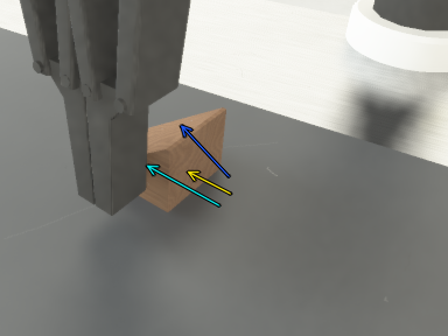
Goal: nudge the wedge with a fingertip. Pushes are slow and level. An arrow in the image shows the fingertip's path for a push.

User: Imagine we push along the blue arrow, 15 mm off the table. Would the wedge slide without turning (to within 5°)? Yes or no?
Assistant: No
